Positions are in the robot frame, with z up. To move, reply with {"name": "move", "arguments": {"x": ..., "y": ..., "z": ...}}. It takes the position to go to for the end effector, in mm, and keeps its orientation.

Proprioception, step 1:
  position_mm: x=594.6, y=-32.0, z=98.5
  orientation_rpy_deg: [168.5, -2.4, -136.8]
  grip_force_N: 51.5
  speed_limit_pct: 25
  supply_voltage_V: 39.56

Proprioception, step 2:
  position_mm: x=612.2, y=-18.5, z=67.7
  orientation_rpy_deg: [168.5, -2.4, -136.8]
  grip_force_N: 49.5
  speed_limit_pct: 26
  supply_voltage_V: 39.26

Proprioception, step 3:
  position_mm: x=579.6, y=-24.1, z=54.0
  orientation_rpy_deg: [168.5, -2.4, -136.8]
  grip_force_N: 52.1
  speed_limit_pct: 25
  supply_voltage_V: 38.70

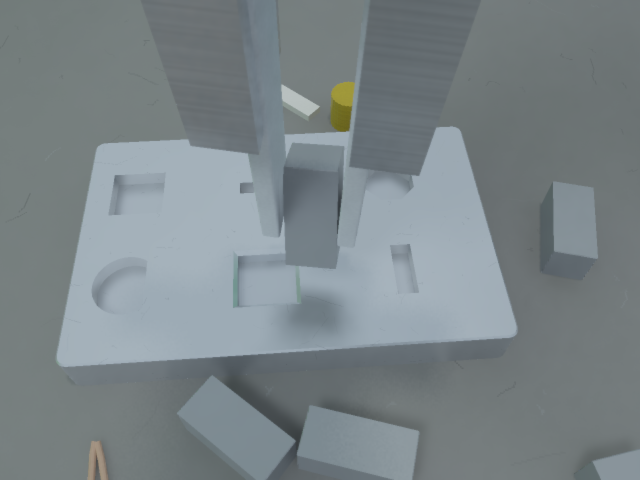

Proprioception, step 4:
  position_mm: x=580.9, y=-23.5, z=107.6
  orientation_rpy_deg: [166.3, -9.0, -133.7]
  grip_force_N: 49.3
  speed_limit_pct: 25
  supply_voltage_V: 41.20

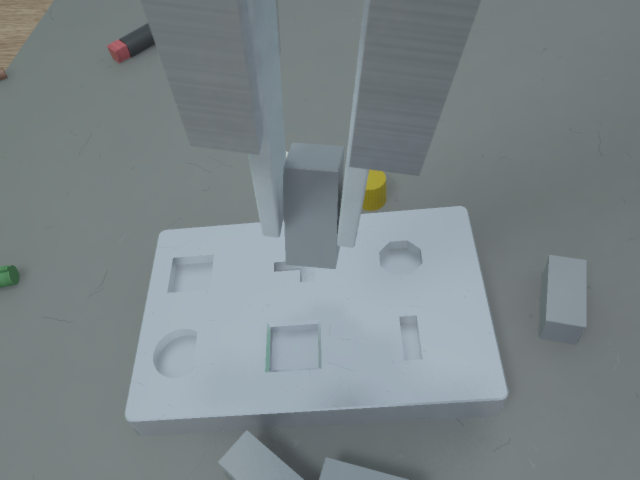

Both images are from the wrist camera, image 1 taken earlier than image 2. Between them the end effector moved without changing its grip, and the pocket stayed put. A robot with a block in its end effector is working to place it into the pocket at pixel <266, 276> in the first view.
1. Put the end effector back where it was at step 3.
{"name": "move", "arguments": {"x": 579.6, "y": -24.1, "z": 54.0}}

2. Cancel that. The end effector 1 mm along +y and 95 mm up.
{"name": "move", "arguments": {"x": 580.9, "y": -22.5, "z": 202.6}}
